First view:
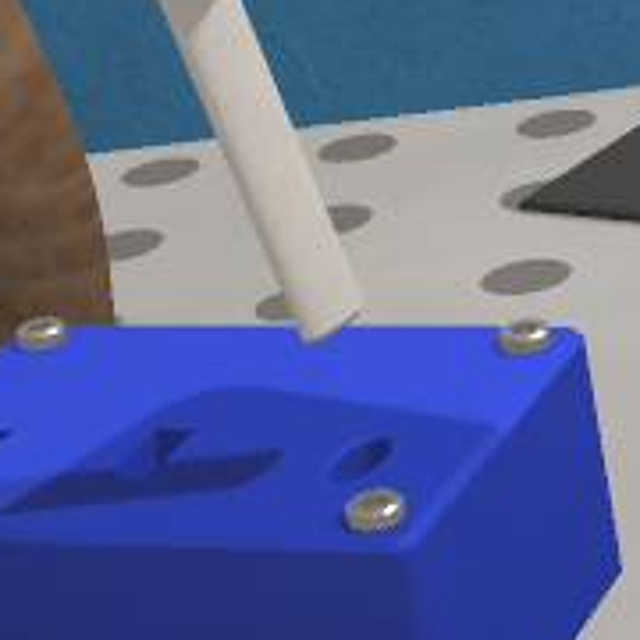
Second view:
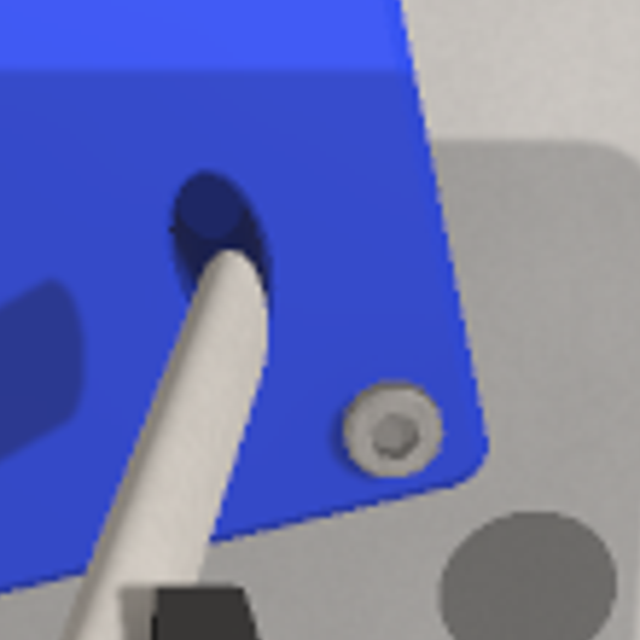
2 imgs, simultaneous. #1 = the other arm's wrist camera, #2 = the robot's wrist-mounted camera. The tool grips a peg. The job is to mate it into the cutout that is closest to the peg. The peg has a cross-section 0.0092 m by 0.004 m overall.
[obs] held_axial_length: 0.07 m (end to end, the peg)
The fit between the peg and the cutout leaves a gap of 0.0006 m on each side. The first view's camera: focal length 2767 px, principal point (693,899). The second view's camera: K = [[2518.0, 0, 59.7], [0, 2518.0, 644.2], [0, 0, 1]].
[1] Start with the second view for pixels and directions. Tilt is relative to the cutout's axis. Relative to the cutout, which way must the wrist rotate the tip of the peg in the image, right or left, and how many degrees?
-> Left, 12 degrees
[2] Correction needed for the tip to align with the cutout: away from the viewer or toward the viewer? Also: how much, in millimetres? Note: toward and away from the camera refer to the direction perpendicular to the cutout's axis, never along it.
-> away, 1.2 mm
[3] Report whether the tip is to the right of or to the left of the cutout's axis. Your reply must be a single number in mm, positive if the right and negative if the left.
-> 0.0
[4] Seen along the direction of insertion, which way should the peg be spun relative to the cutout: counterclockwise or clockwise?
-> It should be spun counterclockwise.
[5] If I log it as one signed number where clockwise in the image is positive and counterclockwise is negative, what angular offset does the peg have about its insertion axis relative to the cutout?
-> 14°
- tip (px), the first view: (335,326)
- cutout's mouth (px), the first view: (358,458)
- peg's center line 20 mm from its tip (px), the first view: (256,137)
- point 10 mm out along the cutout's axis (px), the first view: (338,367)
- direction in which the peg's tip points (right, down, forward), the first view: [0.32, 0.82, 0.47]
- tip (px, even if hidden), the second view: (231,327)
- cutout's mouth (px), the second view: (219,261)
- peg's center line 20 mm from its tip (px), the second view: (171,497)
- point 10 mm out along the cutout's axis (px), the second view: (230,322)
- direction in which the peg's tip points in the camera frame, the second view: [0.19, -0.50, 0.84]
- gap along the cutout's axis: 13.9 mm
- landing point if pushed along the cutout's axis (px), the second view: (215,242)
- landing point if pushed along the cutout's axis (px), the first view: (363,452)
